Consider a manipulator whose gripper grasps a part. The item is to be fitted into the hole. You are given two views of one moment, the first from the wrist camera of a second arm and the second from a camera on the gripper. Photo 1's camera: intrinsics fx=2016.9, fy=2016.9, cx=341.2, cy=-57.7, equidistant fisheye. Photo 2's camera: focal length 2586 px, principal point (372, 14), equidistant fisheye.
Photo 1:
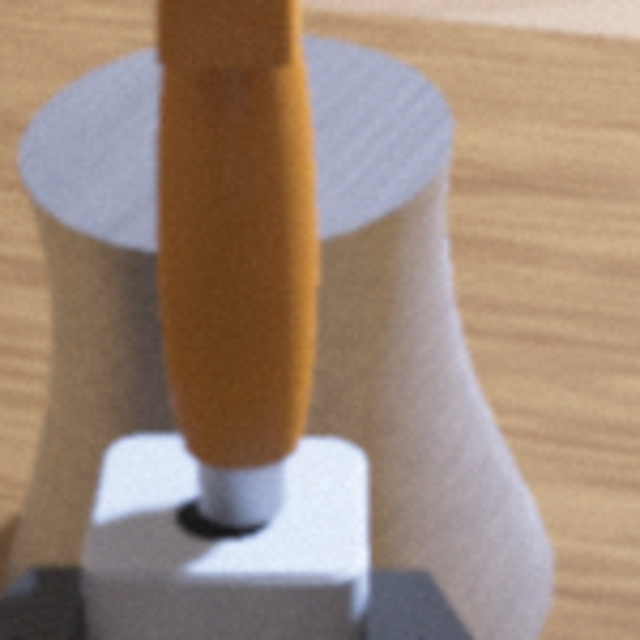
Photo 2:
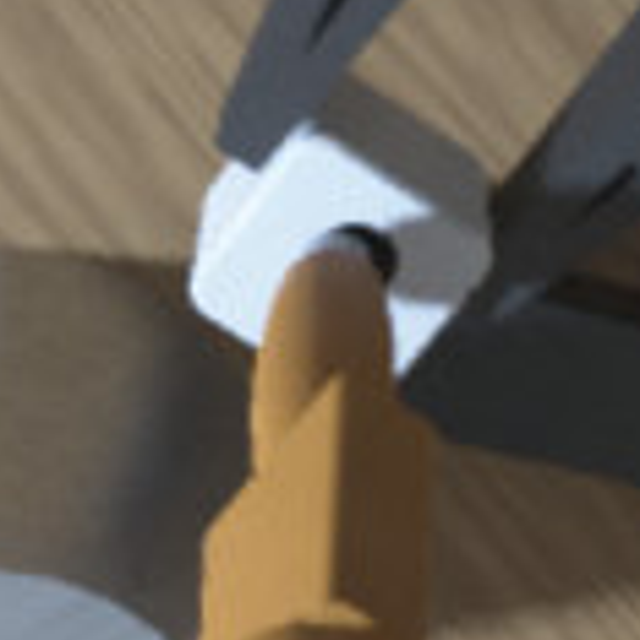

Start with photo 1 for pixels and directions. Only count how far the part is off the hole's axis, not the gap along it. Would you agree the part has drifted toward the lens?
No

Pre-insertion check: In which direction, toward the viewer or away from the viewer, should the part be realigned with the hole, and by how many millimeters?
Toward the viewer, 1.3 mm

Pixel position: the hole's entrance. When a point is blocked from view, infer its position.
(224, 515)

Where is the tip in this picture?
(242, 503)

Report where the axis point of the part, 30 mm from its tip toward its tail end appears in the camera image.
(233, 78)

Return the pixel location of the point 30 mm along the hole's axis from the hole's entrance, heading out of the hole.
(212, 87)

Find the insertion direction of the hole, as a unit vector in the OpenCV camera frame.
[0.00, 0.96, 0.27]

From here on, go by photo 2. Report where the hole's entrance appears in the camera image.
(355, 260)

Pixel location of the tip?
(333, 266)

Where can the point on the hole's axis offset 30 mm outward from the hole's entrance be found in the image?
(348, 455)

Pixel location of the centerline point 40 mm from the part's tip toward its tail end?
(317, 540)

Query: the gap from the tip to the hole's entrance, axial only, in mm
0.2 mm

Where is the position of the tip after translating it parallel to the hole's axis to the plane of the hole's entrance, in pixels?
(333, 265)

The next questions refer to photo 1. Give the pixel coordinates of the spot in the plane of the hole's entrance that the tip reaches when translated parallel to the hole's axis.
(242, 505)

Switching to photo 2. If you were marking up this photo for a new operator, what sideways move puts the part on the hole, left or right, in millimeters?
Right, 1.7 mm

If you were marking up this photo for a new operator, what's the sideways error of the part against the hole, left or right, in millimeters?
Left, 1.7 mm
